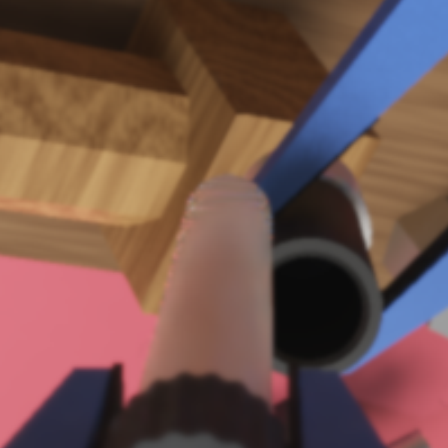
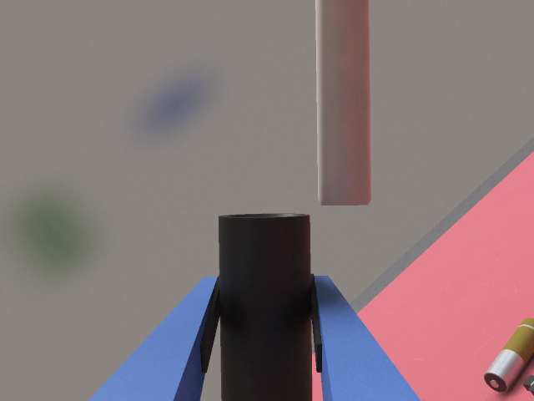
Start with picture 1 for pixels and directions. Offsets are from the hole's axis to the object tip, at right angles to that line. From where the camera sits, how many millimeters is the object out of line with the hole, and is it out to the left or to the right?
10.6 mm, to the left
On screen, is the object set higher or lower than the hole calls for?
higher
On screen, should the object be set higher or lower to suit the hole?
lower
